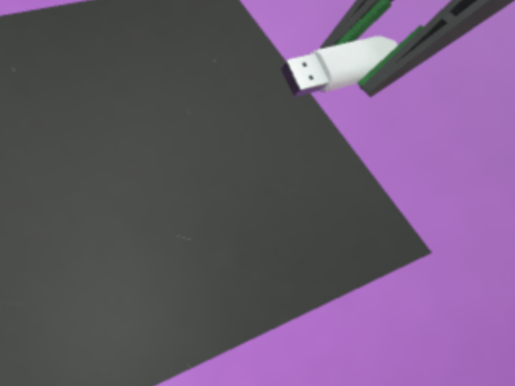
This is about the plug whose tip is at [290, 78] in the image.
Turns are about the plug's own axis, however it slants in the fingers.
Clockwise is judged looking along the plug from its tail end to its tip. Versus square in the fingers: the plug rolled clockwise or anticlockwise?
Anticlockwise
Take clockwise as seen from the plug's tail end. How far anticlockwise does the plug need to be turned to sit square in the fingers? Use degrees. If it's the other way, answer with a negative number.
-15
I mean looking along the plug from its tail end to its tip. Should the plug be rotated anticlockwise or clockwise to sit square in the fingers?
Clockwise
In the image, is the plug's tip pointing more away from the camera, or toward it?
Toward
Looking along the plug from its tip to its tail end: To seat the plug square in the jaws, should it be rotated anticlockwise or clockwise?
Anticlockwise
